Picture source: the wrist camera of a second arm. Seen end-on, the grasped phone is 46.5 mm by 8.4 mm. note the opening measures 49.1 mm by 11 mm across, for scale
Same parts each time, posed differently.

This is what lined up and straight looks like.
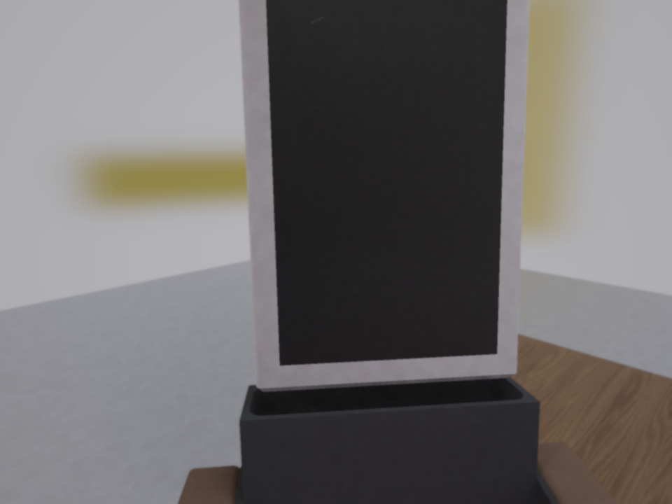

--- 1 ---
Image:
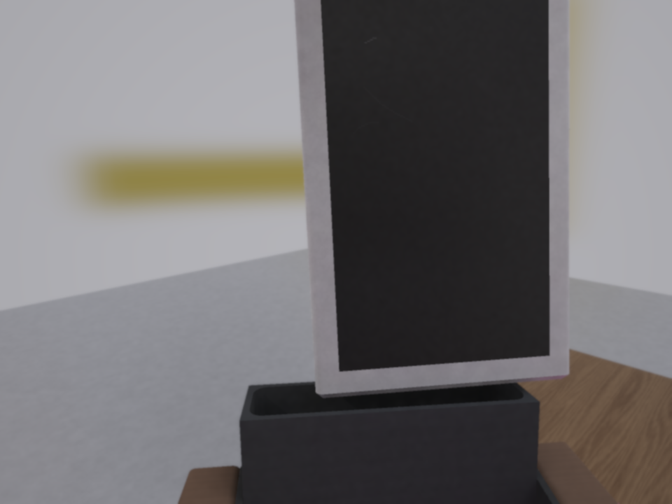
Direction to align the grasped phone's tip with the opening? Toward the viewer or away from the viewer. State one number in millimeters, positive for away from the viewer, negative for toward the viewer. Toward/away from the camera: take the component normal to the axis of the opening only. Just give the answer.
-3.3
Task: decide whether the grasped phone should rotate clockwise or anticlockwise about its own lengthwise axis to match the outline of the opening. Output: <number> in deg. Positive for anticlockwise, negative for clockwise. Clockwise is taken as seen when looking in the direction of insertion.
1
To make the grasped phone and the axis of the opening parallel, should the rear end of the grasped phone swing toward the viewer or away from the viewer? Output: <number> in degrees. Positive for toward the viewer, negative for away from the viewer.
2

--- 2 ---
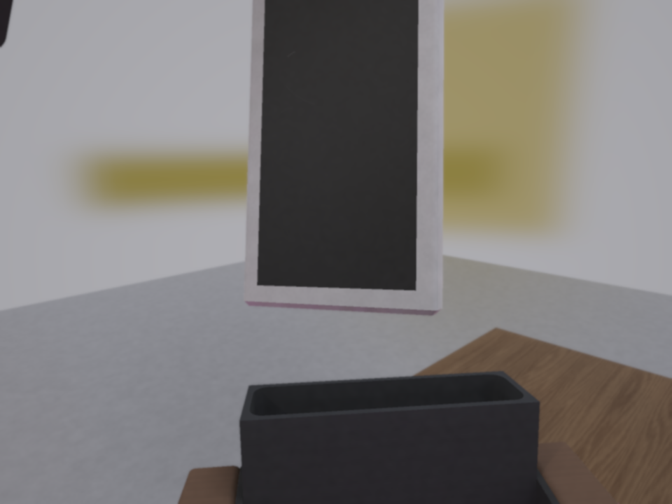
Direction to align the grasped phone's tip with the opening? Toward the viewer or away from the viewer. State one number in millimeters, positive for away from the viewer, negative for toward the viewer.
-19.9
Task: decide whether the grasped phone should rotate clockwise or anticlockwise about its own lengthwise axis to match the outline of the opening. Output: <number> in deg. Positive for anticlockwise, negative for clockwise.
28
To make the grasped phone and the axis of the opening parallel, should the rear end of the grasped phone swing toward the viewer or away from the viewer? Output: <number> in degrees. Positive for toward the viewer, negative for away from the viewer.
10

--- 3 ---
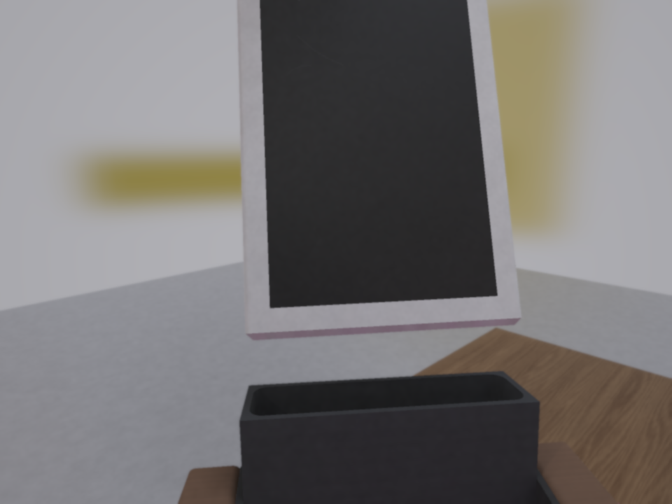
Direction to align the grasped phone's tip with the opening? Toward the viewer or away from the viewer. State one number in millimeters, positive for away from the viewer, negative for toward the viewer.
3.3
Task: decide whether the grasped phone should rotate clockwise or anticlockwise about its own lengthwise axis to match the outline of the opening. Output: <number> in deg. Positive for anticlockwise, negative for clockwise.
1
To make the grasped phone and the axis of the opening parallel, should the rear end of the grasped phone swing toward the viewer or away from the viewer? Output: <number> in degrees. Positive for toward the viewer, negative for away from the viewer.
14

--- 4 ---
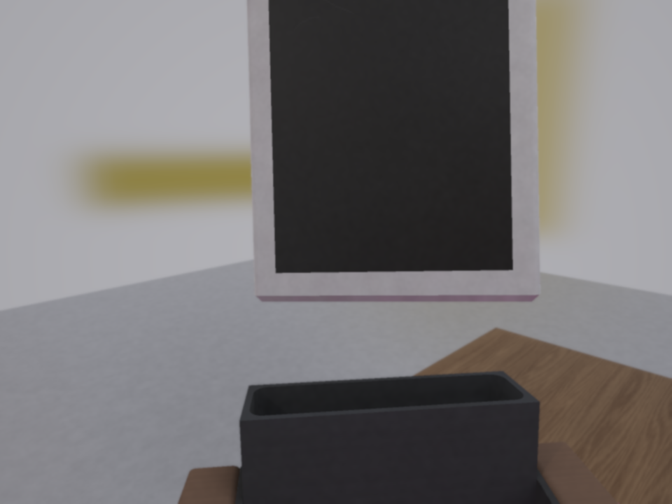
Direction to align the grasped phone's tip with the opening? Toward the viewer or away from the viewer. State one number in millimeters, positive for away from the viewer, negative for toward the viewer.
3.1
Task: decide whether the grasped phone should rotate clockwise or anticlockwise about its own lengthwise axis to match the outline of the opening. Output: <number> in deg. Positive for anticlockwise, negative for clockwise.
15
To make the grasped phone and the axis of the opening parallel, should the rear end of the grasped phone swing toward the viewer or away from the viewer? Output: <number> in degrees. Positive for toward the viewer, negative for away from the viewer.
6

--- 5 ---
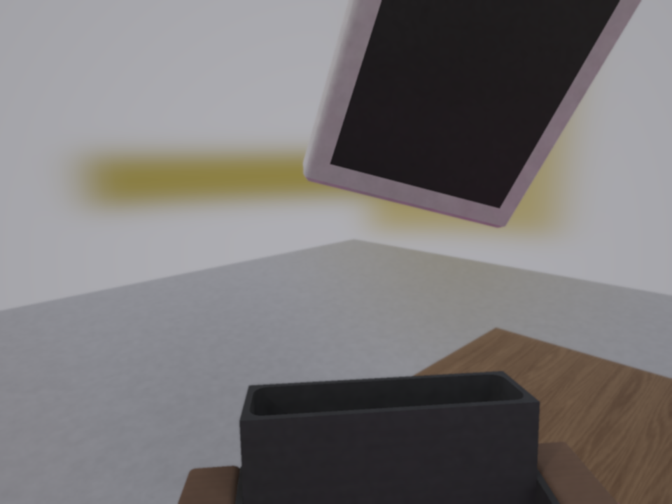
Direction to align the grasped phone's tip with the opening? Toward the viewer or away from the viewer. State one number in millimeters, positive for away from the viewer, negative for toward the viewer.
-19.4
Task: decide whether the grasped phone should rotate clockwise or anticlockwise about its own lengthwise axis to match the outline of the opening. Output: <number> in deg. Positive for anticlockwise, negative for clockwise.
-3
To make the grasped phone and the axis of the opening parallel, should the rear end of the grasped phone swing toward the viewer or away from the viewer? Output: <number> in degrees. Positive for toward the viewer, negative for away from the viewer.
-23

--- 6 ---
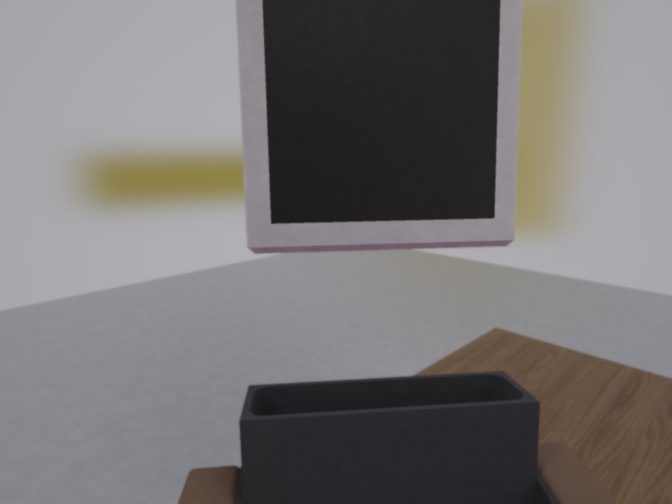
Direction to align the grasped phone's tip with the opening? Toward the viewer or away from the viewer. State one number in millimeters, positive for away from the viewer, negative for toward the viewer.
-1.0
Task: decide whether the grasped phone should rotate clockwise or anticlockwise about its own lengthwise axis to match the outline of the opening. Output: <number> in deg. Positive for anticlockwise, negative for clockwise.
0
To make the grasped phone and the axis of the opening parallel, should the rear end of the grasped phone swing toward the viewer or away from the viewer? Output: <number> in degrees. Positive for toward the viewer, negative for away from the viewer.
0

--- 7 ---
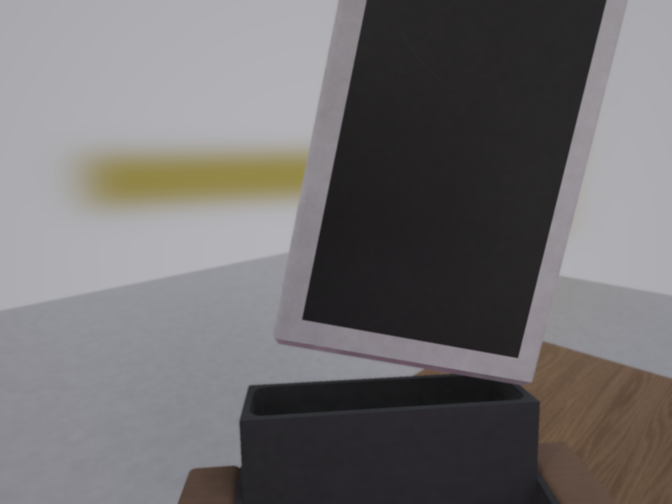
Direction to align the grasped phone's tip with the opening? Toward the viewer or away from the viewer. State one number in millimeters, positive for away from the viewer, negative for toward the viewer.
1.1
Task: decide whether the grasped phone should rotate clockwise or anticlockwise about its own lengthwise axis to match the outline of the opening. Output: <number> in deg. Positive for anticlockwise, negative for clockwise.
0
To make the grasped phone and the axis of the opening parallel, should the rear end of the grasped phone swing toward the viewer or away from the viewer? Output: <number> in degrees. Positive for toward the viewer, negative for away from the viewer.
4
